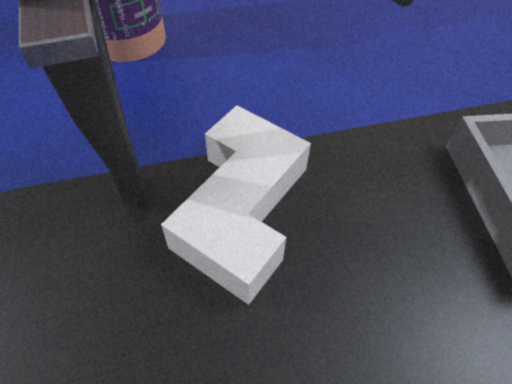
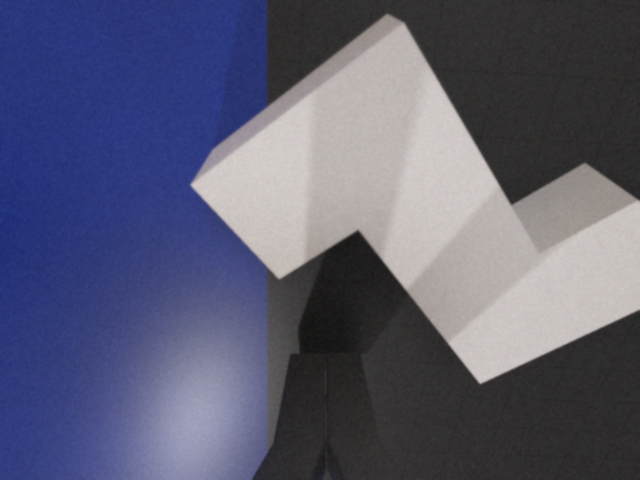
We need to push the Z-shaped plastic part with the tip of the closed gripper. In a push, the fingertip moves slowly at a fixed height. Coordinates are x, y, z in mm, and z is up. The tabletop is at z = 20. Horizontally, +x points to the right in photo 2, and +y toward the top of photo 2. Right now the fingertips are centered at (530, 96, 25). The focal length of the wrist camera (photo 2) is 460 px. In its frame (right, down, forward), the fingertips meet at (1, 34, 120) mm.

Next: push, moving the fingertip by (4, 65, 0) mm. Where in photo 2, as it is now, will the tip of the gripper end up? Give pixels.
(347, 119)

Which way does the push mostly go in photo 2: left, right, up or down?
up

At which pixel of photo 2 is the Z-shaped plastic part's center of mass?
(438, 218)

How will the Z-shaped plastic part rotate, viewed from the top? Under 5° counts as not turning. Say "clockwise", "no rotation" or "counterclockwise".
clockwise
